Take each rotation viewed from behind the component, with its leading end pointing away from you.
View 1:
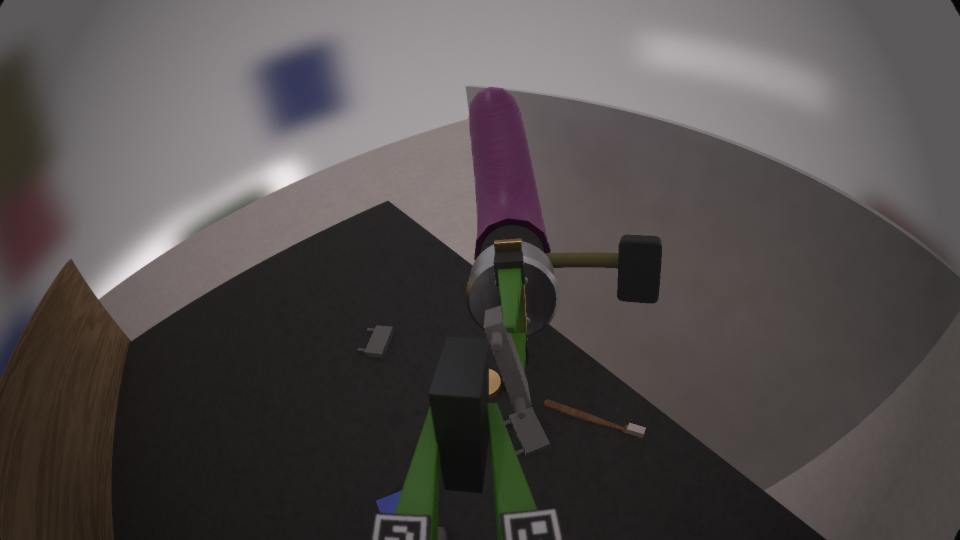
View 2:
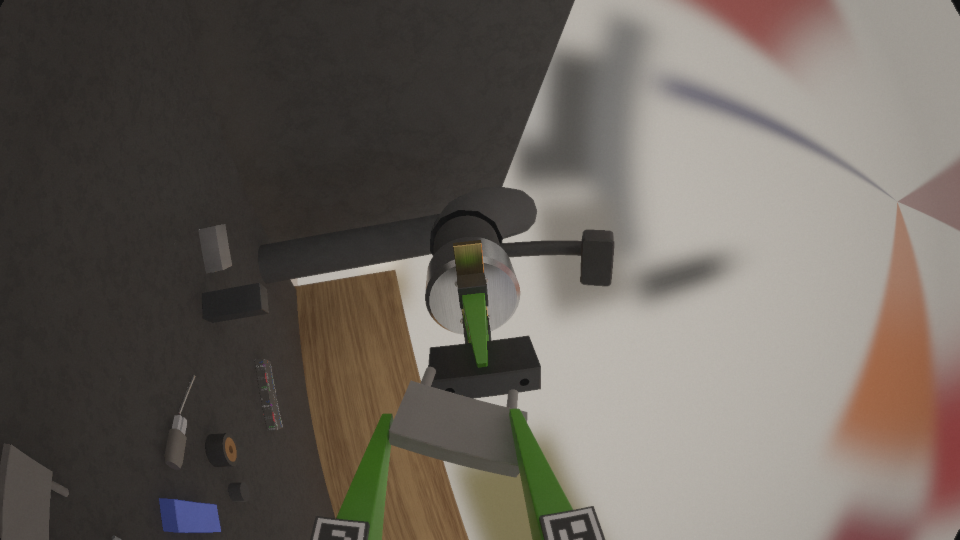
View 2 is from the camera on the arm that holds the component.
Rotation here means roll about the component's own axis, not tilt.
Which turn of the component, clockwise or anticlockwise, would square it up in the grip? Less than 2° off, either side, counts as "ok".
Anticlockwise
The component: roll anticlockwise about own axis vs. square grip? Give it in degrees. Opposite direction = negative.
-13
